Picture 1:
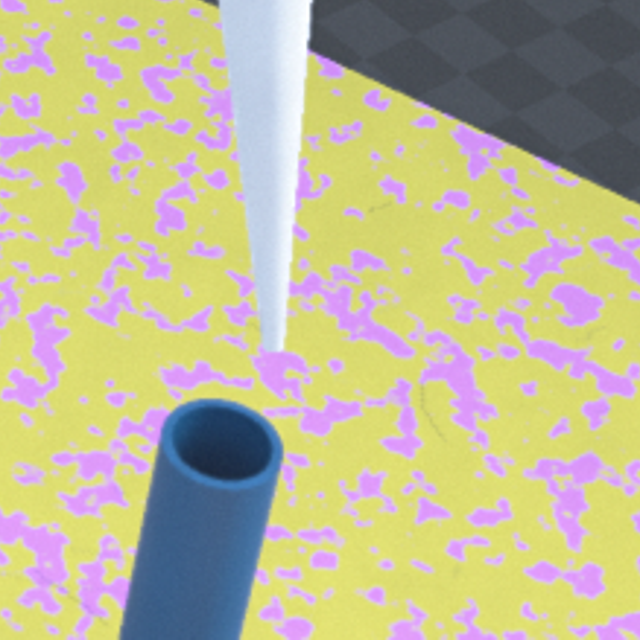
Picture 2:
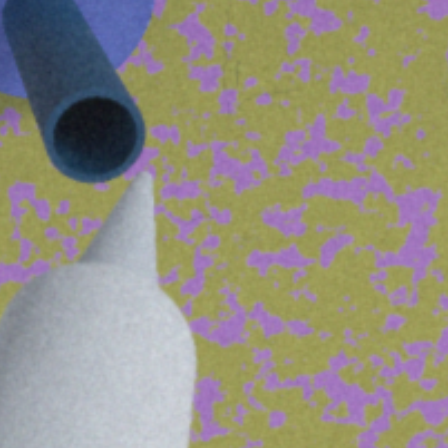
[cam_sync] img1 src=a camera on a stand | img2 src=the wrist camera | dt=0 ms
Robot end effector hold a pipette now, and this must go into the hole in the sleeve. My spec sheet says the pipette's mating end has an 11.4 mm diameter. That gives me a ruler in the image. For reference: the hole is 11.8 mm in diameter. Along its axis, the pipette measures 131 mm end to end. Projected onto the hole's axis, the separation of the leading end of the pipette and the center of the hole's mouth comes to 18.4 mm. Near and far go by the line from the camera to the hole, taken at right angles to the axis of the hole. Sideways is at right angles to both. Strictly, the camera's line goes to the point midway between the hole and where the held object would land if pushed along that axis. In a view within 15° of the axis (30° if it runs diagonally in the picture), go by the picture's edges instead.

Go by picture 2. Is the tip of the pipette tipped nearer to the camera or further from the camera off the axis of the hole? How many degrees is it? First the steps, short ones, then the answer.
Tip at [143, 179]
50 mm back along its center line: [100, 333]
If it were straight, that would be at [245, 375]
The difference has a component of 87.2 px nearer to the camera
At about 9.6 px/mm, that's 87.2 / 9.6 = 9.1 mm
Its tail end leans asin(9.1 / 50) = 10° that way, so its tip points further from the camera
Final answer: further, 10°
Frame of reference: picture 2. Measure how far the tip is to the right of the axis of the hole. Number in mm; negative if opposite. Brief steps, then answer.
Tip at [143, 179], hole at [95, 136]
Gap along the axis ≈ 18.4 mm
Pushed straight in, it lands at [119, 133]
Its miss has a component of 23.0 px to the right
Scale that way ≈ 7.2 px/mm
Offset = 23.0 / 7.2 = 3.2 mm
Final answer: +3.2
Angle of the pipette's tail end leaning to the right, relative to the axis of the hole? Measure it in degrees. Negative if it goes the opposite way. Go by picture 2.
-12
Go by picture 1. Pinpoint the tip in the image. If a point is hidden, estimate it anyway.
[272, 347]
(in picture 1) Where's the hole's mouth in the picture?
[222, 443]
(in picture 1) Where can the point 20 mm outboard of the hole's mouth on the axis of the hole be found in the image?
[248, 323]
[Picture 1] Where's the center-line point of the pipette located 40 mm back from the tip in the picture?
[265, 36]
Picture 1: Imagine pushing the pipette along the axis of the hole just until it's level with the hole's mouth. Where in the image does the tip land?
[247, 457]
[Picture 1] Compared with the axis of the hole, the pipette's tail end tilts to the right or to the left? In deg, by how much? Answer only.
left, 12°
